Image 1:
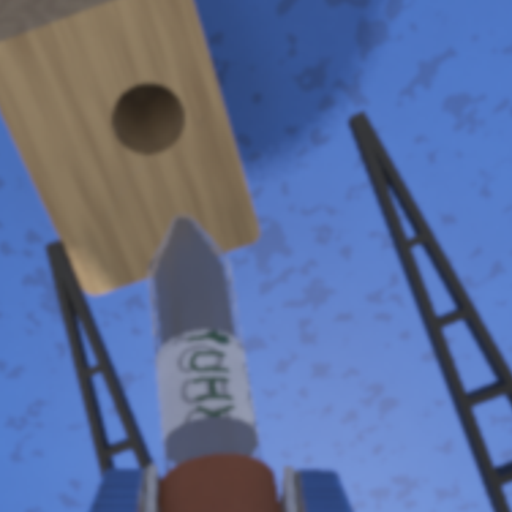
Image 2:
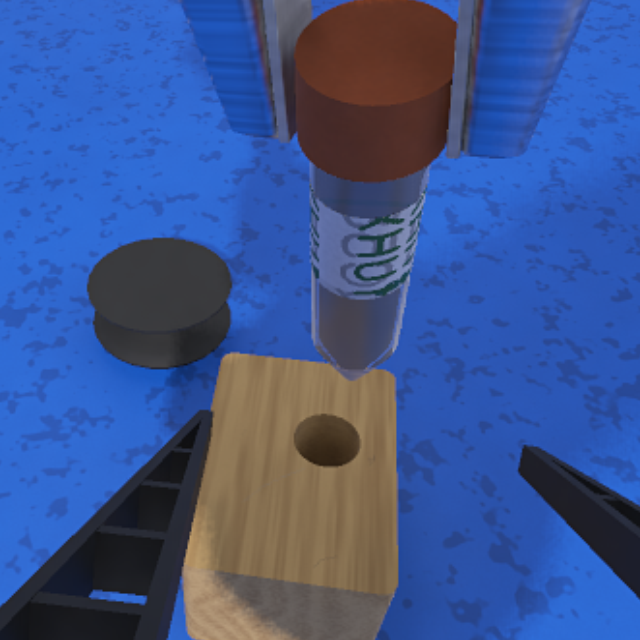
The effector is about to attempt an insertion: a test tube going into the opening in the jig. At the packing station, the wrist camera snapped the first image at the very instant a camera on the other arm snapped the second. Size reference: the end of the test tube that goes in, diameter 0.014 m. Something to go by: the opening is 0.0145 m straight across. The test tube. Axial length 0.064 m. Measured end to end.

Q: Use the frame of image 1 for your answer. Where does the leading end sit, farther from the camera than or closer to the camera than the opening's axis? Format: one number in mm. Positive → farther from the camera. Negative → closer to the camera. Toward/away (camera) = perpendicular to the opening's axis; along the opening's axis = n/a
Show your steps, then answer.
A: Image 1: leading end at (182, 220), opening at (148, 119)
Image 2: leading end at (352, 372), opening at (327, 439)
Let g be the gap along the axis, d the offset away from image 1's camera, and s the offset to the right in image 1
s ≈ 2.3 mm
In image 1 it looks 17.7 mm out along the axis: 0.38 g + 0.92 d - 0.02 s = 17.7
In image 2 it looks 12.7 mm out along the axis: 0.62 g - 0.78 d - 0.02 s = 12.7
Solving: g = 29.5 mm, d = 7.1 mm
Final answer: 7.1
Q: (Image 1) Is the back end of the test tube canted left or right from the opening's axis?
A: Left
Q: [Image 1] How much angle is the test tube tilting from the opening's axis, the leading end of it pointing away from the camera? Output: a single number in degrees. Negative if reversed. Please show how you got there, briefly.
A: If it were straight, the test tube would be seen about 29° from end-on
It's seen about 43° from end-on
Its back end leans 43 - 29 = 14° farther from the camera, so its leading end points closer to the camera
Final answer: -14
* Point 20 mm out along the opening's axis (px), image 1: (157, 163)
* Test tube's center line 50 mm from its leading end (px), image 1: (213, 459)
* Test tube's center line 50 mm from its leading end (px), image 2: (369, 157)
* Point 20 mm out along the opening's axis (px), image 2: (339, 377)
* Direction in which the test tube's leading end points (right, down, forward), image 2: [0.12, 0.48, 0.87]
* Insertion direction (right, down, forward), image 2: [0.00, 0.66, 0.75]
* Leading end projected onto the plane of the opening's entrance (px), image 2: (331, 467)
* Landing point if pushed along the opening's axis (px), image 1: (166, 150)
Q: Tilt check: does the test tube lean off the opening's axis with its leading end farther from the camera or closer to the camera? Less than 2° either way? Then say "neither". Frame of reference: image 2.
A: Farther
